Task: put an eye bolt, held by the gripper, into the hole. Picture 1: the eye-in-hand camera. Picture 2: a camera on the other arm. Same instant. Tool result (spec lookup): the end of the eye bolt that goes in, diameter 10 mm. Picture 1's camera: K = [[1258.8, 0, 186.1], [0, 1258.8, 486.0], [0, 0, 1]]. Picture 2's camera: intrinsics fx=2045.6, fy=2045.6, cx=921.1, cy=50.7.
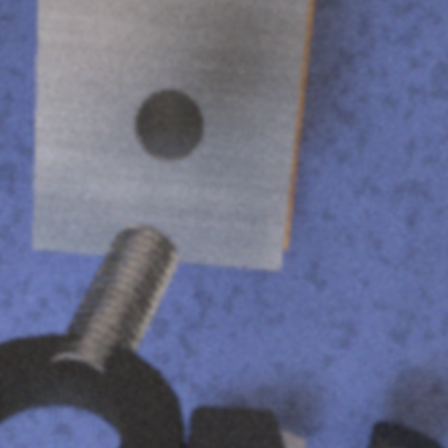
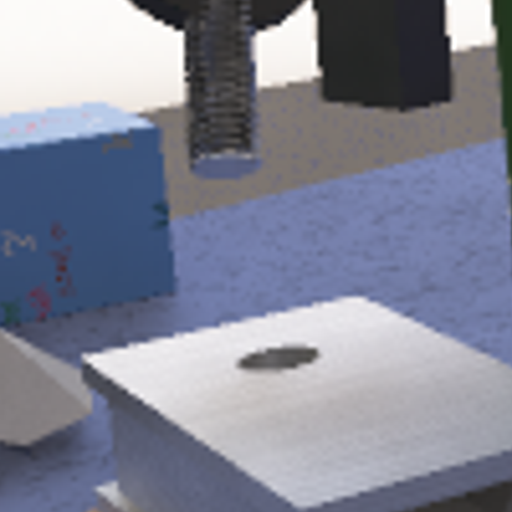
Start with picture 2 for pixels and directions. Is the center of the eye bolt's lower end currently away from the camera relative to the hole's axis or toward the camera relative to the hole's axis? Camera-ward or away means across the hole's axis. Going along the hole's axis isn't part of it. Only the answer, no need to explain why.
away

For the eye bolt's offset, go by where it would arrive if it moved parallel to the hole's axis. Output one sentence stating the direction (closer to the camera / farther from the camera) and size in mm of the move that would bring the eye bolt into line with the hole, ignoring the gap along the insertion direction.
Move it 13.3 mm closer to the camera.

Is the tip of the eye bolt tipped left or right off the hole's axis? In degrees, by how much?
left, 2 deg

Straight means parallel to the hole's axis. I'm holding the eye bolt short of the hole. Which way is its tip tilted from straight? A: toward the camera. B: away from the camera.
A

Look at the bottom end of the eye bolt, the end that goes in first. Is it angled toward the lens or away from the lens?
toward

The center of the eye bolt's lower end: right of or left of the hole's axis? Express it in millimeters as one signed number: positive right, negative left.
-4.6

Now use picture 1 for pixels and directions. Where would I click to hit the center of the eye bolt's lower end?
x=147, y=249

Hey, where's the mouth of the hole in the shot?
x=169, y=126

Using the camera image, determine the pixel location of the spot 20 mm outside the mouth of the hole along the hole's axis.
x=158, y=144

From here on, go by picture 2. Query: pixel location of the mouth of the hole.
x=278, y=358

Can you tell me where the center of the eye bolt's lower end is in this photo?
x=225, y=168

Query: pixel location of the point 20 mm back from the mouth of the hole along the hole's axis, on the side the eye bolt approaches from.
x=265, y=215

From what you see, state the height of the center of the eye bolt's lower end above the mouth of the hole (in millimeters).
24.3 mm

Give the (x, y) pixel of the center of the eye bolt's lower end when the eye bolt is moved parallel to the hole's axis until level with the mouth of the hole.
x=241, y=336

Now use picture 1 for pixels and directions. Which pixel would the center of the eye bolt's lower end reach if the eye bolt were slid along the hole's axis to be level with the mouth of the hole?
x=161, y=215
